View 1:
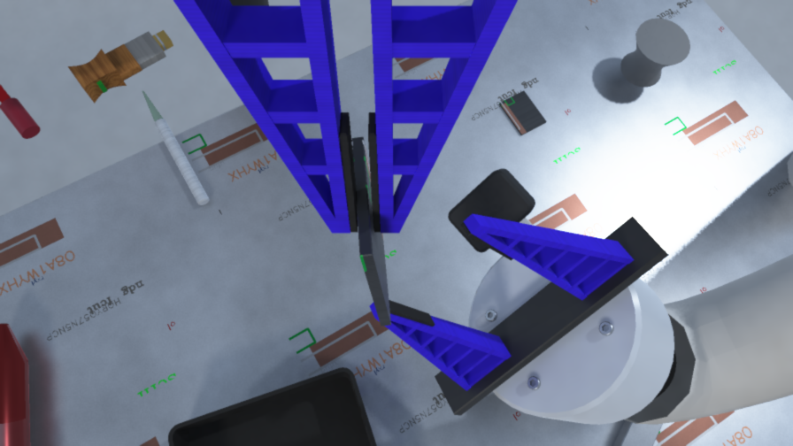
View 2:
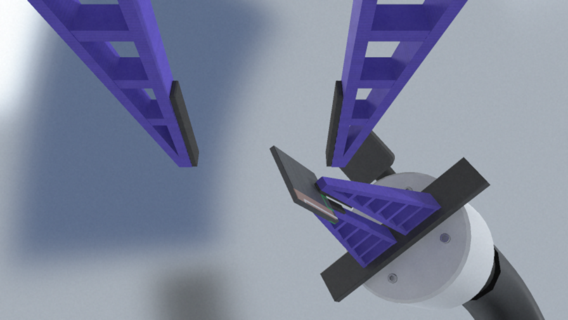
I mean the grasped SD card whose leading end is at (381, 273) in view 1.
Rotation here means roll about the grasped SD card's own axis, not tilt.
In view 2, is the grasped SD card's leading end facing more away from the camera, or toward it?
toward
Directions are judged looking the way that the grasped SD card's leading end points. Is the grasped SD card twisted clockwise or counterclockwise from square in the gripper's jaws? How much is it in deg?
counterclockwise, 5°
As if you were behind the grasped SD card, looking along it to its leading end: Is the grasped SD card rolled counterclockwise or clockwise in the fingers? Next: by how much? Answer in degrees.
counterclockwise, 5°
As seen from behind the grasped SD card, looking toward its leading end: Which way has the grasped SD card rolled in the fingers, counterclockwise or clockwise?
counterclockwise
